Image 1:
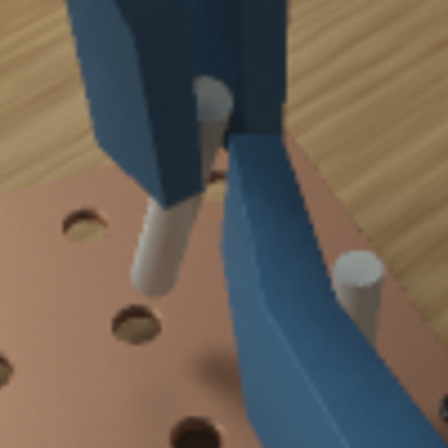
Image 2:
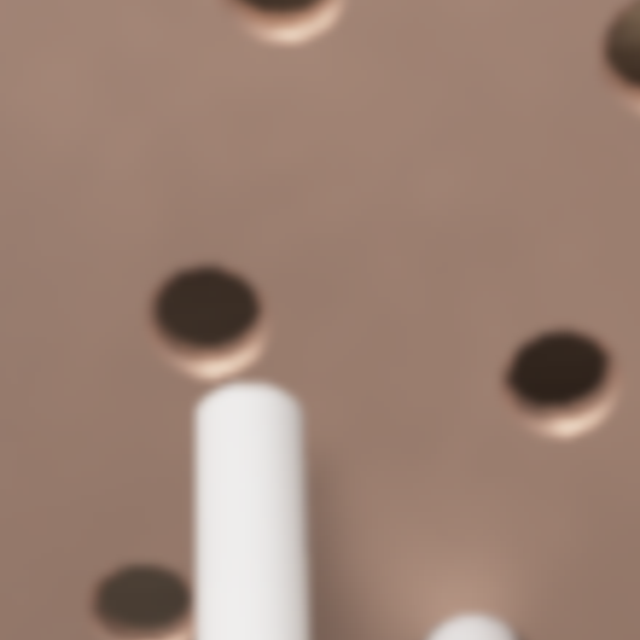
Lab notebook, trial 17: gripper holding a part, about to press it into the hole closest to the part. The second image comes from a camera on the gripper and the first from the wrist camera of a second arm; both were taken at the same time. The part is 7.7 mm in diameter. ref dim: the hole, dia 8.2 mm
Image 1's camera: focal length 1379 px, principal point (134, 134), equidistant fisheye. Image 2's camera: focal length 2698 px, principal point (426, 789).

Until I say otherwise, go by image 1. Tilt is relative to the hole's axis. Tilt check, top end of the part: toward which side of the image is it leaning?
Right

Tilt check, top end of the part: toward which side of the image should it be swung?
Left

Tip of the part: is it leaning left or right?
Left.

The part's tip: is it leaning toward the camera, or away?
away

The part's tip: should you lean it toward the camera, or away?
toward

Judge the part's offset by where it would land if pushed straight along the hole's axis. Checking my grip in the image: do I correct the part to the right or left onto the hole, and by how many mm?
Left, 3.3 mm
